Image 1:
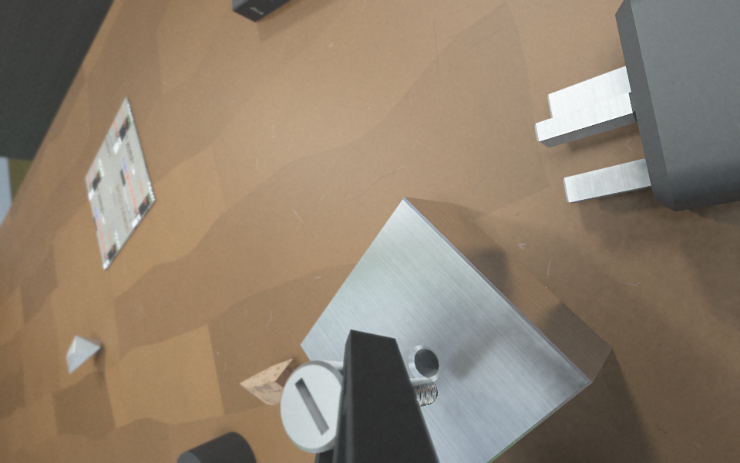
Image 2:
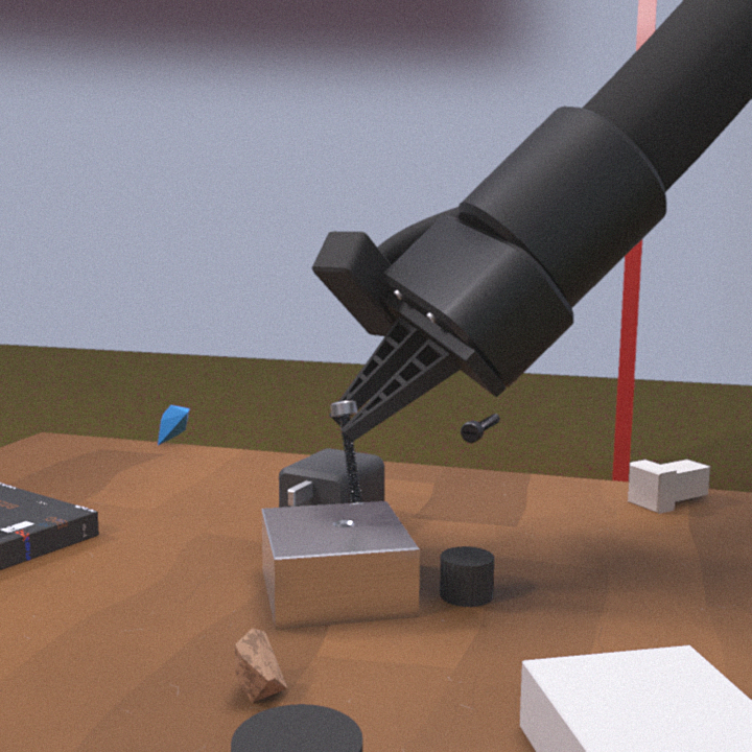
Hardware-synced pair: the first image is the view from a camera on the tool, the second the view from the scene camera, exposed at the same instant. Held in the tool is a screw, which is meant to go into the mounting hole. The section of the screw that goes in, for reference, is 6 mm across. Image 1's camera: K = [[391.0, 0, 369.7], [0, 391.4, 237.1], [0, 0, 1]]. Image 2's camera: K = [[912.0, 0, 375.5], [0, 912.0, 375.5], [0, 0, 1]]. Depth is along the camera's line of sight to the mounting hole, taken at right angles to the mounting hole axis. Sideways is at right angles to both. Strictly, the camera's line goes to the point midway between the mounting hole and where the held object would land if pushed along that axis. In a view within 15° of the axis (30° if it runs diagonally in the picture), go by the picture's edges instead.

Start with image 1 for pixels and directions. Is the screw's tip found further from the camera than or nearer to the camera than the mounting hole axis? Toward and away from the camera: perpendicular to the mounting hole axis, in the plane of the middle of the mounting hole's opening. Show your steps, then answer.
Image 1: tip at (426, 391), mounting hole at (424, 364)
Image 2: tip at (356, 504), mounting hole at (343, 524)
Let g be the gap along the axis, d the offset away from image 1's camera, and s the offset downward in image 1
s ≈ 5.6 mm
In image 1 it looks 2.4 mm out along the axis: 0.57 g + 0.82 d - 0.04 s = 2.4
In image 2 it looks 8.4 mm out along the axis: 0.94 g - 0.34 d - 0.02 s = 8.4
Solving: g = 8.2 mm, d = -2.5 mm
So: nearer
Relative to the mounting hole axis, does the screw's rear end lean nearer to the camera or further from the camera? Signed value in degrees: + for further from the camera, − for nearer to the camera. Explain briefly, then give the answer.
Tip at (426, 391)
30 mm back along its center line: (364, 398)
If it were straight, that would be at (336, 447)
The difference has a component of 37.7 px nearer to the camera
At about 4.2 px/mm, that's 37.7 / 4.2 = 9.0 mm
Its rear end leans asin(9.0 / 30) = 17° that way, so its tip points further from the camera
So: -17
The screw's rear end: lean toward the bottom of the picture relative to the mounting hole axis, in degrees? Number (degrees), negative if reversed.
-9
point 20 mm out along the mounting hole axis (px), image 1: (376, 388)
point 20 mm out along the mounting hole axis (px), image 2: (343, 479)
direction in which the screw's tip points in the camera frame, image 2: [0.14, 0.98, -0.13]
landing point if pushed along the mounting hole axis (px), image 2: (356, 522)
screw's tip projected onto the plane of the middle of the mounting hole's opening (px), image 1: (442, 380)
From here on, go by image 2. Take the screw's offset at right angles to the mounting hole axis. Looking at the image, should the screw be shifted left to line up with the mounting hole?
Yes
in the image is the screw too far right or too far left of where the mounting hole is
too far right
